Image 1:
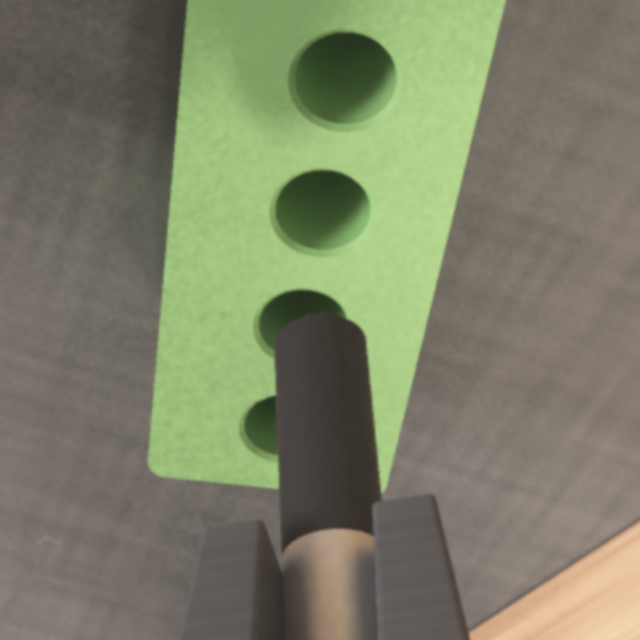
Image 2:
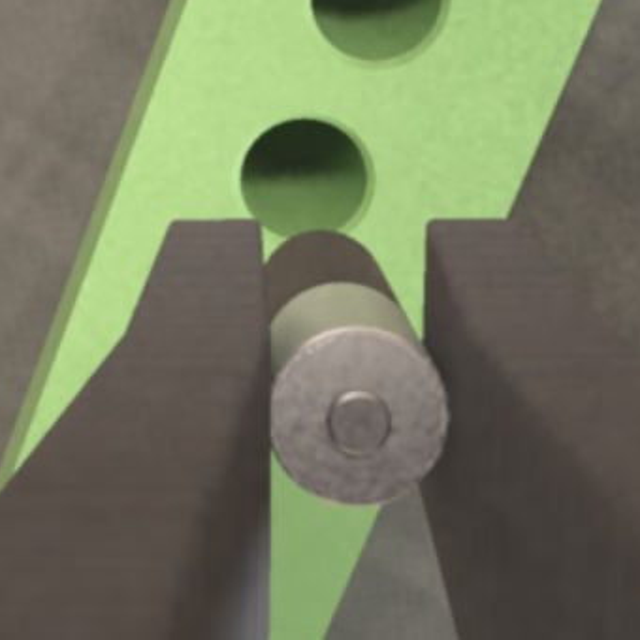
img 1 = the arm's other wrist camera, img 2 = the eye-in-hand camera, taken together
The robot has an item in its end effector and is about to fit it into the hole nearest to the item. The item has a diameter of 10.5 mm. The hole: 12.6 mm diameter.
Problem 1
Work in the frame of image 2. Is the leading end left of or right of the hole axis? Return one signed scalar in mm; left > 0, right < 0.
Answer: 0.2
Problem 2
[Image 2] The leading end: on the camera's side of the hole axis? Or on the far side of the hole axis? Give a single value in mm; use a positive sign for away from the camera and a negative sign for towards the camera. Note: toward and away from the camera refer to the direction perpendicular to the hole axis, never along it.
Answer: 1.1
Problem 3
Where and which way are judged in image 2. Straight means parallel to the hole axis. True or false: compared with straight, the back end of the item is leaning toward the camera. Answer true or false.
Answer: true
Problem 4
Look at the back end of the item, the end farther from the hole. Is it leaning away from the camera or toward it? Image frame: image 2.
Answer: Toward it
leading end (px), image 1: x=320, y=342
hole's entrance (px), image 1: x=322, y=213
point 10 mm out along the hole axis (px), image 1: x=322, y=257
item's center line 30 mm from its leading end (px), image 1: x=335, y=576
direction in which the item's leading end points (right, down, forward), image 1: [-0.05, -0.74, 0.67]
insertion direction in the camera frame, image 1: [0.00, -0.61, 0.80]
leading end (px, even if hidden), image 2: x=321, y=292
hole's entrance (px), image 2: x=303, y=181
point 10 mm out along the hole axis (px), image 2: x=309, y=212
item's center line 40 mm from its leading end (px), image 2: x=353, y=402
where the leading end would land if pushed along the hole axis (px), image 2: x=303, y=192
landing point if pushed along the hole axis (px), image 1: x=321, y=206
